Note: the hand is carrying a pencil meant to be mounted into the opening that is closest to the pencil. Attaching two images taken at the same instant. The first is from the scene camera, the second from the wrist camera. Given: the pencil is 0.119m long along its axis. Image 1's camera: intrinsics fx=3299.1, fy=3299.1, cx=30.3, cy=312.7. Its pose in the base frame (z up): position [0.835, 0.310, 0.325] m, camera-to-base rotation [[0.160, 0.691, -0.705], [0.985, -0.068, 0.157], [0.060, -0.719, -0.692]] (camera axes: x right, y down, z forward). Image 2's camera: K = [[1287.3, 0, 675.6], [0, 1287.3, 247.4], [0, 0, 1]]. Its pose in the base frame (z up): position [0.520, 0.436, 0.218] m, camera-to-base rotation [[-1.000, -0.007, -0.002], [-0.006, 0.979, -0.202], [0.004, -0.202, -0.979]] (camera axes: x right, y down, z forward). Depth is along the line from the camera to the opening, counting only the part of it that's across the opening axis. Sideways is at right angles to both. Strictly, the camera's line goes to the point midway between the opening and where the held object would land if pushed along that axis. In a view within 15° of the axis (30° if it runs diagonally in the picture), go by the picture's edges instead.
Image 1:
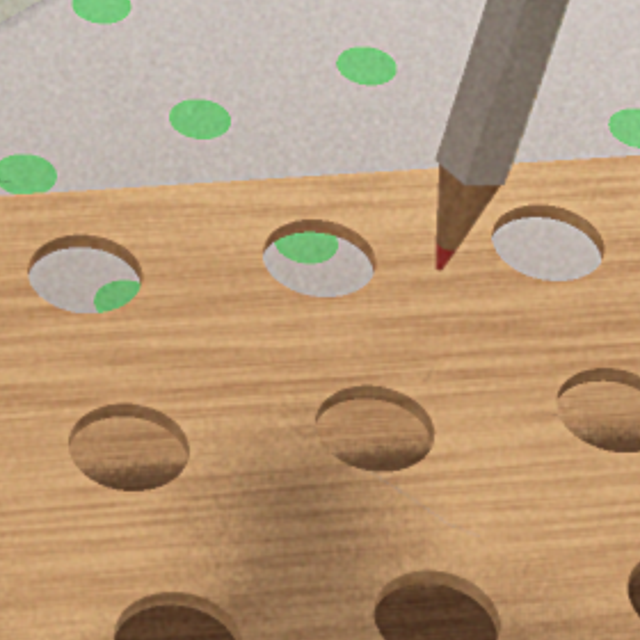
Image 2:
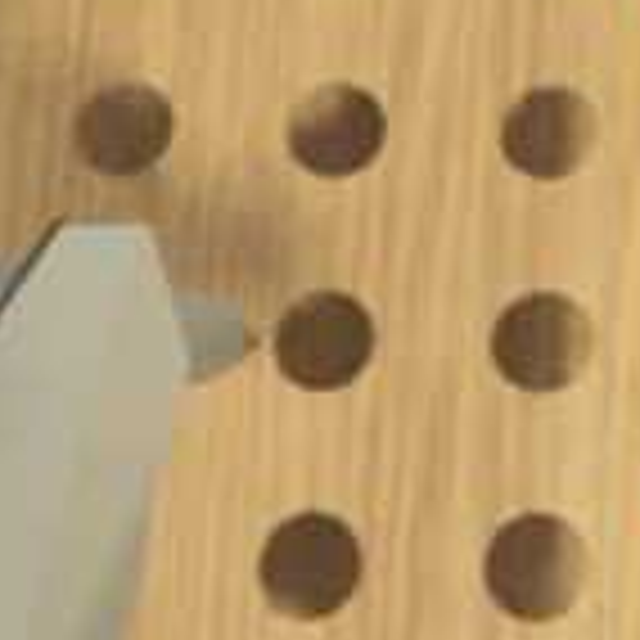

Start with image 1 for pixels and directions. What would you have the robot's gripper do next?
Swing the pencil's rear end 5° to the left and 2° toward the viewer, pivoting on its leading end. Move the pencil 4 mm to the left. Then guide it straight in.
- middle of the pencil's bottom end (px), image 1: x=439, y=268
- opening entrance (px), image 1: x=375, y=428
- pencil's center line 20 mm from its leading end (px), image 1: x=482, y=136
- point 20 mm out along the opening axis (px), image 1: x=397, y=309
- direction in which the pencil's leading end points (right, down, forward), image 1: [-0.16, 0.73, 0.67]
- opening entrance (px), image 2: x=322, y=339
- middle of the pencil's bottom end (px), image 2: x=256, y=342
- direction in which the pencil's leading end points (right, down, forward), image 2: [-0.01, 0.10, 1.00]
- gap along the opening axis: 27 mm
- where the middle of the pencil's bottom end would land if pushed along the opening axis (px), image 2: x=317, y=367
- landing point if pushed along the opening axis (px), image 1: x=406, y=428
